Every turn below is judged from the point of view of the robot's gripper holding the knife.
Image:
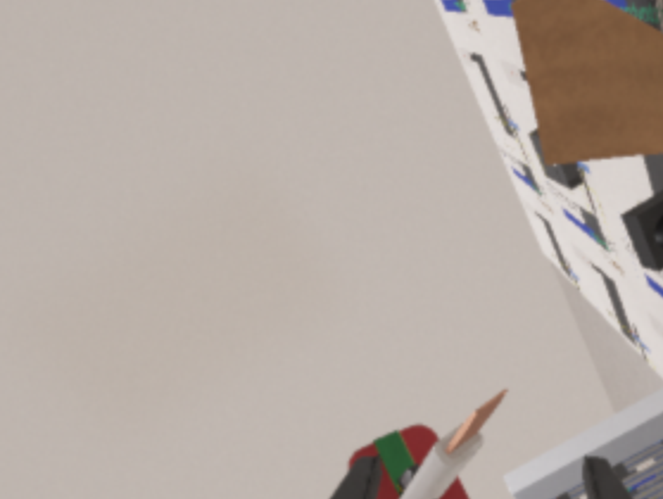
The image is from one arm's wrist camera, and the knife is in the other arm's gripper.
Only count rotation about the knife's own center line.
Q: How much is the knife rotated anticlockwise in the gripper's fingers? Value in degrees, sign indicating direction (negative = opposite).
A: -15
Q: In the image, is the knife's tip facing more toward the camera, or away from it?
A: toward
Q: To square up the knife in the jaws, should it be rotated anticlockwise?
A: yes
